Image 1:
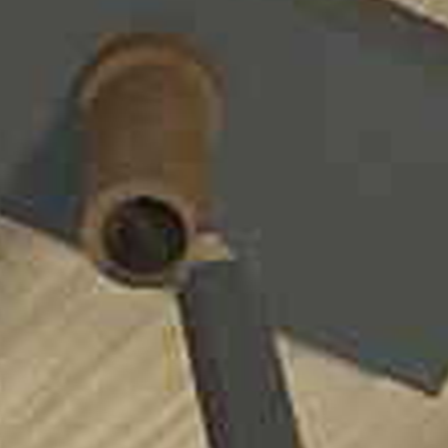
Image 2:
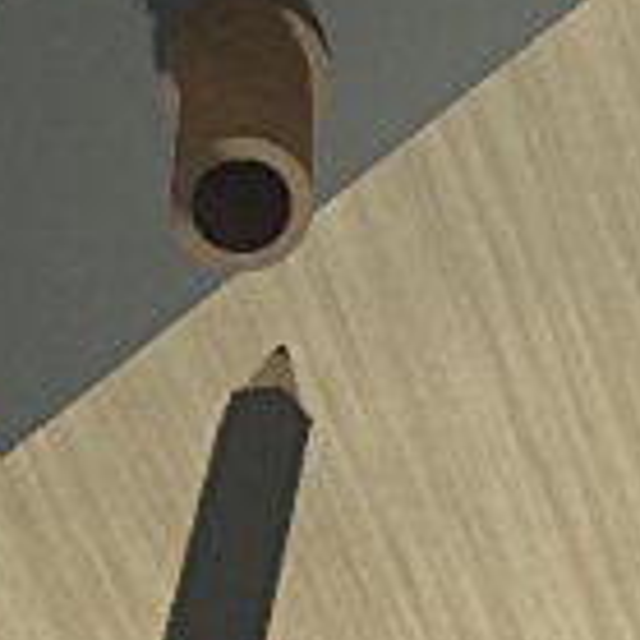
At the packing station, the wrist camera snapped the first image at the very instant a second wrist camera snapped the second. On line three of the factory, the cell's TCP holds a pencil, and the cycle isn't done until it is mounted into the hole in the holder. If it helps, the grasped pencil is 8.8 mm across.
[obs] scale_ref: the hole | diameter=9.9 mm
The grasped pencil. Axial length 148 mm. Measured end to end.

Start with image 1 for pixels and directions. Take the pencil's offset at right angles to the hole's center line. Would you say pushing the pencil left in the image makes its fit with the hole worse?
No

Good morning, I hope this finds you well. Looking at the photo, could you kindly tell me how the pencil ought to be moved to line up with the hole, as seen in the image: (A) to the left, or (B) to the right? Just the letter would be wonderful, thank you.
A

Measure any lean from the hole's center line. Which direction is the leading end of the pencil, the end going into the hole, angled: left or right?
left

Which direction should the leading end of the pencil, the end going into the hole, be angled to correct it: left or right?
right

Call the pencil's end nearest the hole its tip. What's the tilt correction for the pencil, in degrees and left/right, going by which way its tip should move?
7° right

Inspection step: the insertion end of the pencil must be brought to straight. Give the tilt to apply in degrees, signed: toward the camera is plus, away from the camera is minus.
-4°

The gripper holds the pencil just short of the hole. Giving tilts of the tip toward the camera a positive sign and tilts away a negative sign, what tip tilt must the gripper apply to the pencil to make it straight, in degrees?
-4°

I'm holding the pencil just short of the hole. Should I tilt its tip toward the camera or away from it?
Away from the camera.

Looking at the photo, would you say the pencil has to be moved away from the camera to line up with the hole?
Yes

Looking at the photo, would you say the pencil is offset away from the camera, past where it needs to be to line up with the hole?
No

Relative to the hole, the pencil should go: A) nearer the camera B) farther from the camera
B
